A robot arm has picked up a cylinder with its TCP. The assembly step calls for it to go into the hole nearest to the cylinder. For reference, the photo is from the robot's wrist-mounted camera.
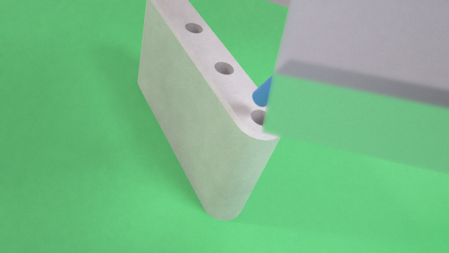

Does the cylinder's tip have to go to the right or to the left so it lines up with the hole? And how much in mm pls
Right, 3.5 mm

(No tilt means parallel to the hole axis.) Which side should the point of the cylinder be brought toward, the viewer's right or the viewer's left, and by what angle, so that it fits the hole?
The viewer's right, 17°

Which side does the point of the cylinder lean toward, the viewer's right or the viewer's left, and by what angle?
The viewer's left, 17°

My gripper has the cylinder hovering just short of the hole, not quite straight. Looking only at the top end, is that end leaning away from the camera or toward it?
Toward the camera.
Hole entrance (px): [261, 117]
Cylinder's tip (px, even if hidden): [259, 99]
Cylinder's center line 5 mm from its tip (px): [266, 93]
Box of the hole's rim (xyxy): [250, 109, 272, 125]
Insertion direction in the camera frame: [-0.24, 0.68, 0.69]
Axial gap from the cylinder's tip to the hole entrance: 7.9 mm
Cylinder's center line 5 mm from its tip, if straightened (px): [263, 88]
